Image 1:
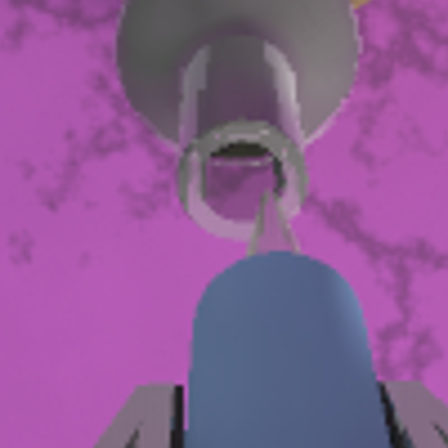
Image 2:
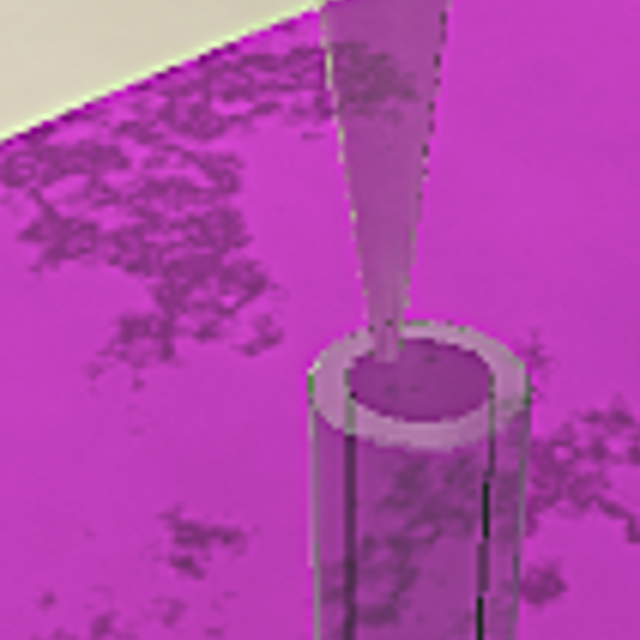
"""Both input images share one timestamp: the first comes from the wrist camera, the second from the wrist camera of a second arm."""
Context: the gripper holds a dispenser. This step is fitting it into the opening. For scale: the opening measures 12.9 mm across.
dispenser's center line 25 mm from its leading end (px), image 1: (274, 268)
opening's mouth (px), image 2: (420, 379)

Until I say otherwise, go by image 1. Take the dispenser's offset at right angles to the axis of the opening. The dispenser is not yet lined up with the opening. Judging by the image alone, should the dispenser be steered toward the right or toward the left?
Toward the left

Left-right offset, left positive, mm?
-3.9 mm
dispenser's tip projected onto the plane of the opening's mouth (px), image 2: (386, 356)
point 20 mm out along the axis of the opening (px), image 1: (244, 243)
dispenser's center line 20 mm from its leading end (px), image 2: (384, 159)
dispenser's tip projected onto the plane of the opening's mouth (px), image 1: (269, 196)

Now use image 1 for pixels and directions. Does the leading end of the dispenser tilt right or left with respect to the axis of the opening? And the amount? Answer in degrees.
right, 1°

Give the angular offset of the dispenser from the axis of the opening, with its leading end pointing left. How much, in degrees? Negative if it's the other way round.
-1

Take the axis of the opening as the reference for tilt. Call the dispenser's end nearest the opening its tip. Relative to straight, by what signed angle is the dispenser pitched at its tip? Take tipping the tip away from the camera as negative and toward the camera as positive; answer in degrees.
-3°

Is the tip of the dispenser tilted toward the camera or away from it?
away

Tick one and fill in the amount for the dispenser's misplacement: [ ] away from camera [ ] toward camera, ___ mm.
Away from camera, 2.5 mm
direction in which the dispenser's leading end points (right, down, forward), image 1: [-0.01, -0.29, 0.96]
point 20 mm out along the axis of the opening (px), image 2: (424, 175)
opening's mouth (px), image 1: (242, 182)
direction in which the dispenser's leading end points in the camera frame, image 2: [0.05, 0.71, 0.71]
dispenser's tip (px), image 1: (269, 196)
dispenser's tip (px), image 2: (386, 354)
